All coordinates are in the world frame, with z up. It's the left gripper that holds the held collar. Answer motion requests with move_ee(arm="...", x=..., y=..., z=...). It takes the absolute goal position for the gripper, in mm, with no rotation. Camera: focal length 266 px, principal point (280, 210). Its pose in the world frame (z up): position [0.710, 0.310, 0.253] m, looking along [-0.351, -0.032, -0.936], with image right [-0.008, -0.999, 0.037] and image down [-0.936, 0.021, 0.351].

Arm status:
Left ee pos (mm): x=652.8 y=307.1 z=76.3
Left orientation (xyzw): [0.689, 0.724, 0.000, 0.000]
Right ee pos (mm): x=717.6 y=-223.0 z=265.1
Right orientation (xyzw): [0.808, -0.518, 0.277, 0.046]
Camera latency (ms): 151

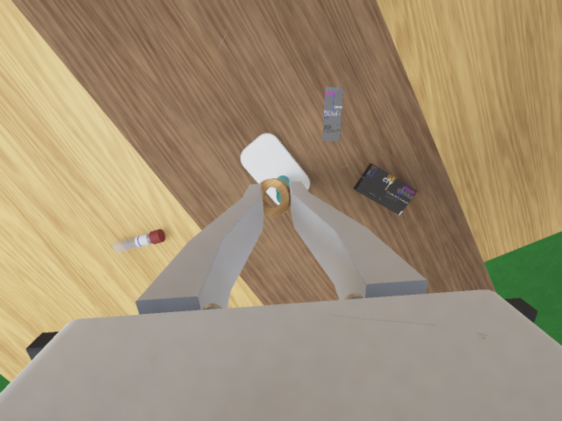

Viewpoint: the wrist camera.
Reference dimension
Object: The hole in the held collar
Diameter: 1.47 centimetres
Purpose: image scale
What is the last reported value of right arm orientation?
[0.808, -0.518, 0.277, 0.046]
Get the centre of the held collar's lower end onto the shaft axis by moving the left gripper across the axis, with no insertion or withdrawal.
move_ee(arm="left", x=646.6, y=298.8, z=76.3)
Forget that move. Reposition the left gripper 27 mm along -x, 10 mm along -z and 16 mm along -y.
move_ee(arm="left", x=625.8, y=291.1, z=66.3)
